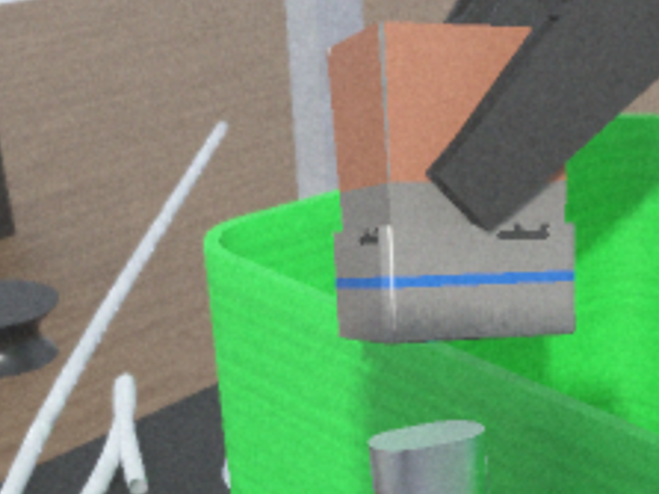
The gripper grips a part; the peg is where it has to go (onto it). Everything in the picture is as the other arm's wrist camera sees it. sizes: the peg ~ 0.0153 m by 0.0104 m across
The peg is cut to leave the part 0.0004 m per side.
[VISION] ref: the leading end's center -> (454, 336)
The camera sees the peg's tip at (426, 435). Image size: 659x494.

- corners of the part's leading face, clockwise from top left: (335, 338), (512, 329), (580, 334), (387, 344)
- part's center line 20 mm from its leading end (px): (448, 166)
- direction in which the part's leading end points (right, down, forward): [0.03, 0.97, 0.22]
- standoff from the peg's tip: 12.8 mm
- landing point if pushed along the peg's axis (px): (464, 437)
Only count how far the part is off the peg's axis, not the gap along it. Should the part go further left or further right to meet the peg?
left
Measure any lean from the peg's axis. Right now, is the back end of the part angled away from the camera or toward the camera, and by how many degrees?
Away from the camera, 8.6 degrees
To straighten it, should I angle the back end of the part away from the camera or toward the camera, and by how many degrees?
Toward the camera, 8.6 degrees
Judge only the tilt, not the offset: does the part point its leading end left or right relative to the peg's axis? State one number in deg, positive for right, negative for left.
-3.5
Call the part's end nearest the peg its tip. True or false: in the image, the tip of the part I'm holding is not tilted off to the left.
False
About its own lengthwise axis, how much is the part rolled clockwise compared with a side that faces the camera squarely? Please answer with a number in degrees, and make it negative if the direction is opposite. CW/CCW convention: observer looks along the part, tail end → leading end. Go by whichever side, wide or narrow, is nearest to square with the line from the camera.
-22.2
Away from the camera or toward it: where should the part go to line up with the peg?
Away from it
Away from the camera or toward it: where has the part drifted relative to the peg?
Toward it
